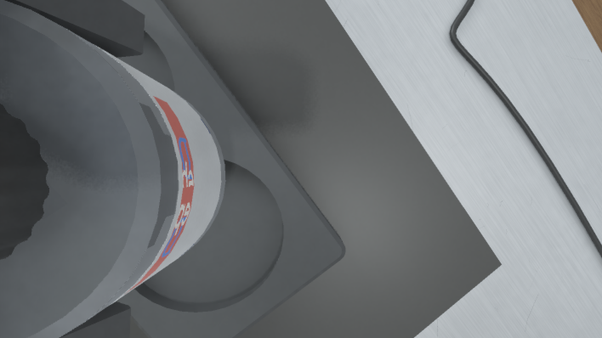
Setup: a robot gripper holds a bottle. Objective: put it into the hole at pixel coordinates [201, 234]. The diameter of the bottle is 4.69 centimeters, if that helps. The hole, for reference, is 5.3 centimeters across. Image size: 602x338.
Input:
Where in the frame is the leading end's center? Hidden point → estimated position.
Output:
(119, 175)
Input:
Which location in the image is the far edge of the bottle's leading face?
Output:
(14, 203)
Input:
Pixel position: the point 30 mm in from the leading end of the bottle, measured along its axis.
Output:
(31, 178)
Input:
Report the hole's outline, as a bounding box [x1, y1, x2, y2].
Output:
[110, 156, 283, 312]
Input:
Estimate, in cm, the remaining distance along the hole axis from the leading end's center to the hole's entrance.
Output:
3.9 cm
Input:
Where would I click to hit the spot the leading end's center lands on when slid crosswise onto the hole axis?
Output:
(159, 260)
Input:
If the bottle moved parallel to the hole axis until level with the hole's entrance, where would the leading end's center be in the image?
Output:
(173, 173)
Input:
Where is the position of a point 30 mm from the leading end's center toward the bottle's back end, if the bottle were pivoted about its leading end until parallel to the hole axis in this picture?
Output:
(31, 178)
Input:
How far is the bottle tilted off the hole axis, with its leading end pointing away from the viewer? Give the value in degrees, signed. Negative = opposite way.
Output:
0
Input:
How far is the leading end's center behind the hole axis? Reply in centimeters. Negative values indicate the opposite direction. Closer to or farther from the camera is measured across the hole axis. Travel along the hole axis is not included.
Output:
0.2
